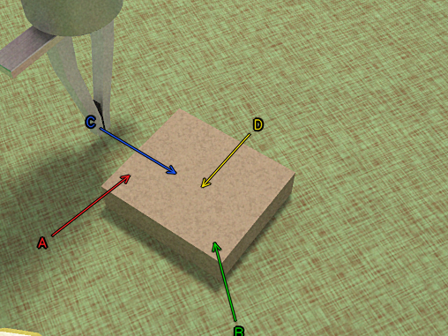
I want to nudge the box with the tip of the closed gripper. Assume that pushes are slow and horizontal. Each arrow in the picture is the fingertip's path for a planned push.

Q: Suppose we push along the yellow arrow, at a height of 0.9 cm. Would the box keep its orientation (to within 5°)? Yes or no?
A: Yes
